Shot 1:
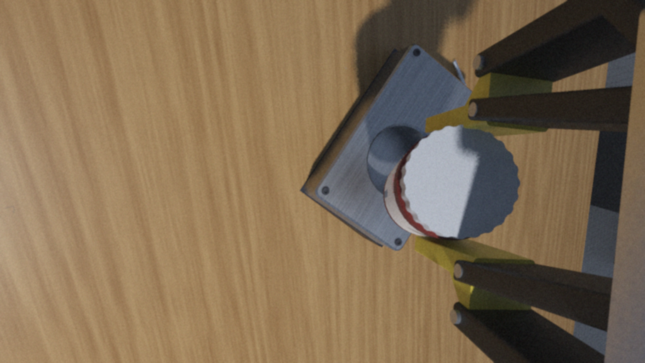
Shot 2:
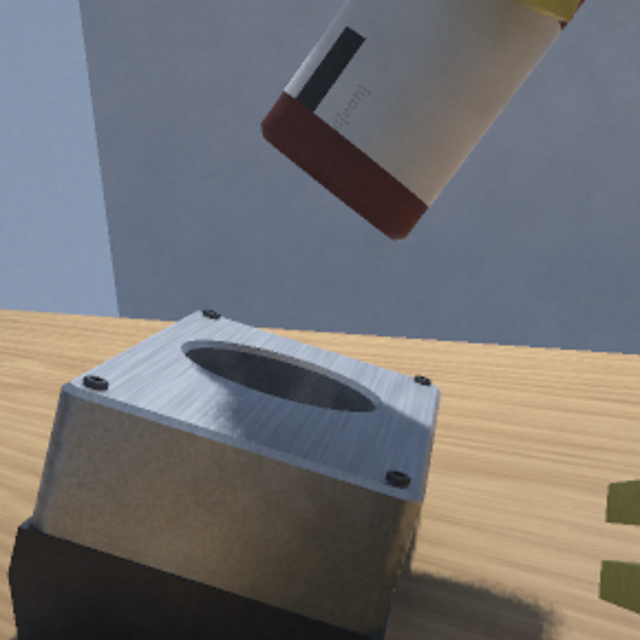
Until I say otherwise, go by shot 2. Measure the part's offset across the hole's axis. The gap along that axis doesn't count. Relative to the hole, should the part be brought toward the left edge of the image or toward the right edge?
It should be brought toward the right edge.

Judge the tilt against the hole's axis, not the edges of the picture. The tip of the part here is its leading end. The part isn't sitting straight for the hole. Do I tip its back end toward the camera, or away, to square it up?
Toward

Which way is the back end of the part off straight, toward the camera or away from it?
Away from the camera, by 2.3°.

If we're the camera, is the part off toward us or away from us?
away from us

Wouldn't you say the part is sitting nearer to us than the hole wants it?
No

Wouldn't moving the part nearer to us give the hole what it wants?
Yes

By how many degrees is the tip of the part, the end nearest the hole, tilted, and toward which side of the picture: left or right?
21.0° to the left

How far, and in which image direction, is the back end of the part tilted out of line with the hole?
21.0° to the right

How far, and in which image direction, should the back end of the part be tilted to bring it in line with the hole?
21.0° to the left
